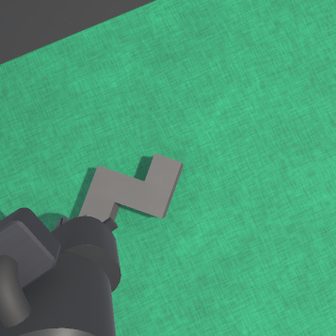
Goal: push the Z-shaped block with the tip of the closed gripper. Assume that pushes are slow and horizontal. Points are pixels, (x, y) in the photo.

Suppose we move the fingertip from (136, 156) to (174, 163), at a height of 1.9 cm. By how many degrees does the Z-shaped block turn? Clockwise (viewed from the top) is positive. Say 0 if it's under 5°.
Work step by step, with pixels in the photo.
In the photo, it goes mostly right.
The center of mass is at (132, 192).
The push's line passes above the center of mass.
Pushing right, above the center of mass, turns it clockwise.
Answer: 26
